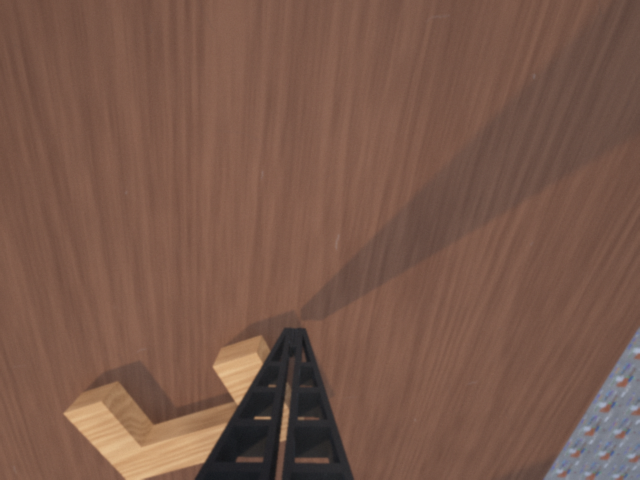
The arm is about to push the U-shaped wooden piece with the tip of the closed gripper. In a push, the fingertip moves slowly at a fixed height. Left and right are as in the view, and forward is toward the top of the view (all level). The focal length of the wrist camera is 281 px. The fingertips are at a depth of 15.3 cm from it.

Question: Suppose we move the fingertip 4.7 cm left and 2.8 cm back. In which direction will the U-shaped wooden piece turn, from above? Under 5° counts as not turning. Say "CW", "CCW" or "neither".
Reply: CCW

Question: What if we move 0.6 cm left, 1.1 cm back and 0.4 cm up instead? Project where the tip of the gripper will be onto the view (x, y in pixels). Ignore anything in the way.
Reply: (284, 355)

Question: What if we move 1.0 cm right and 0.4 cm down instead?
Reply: (313, 328)
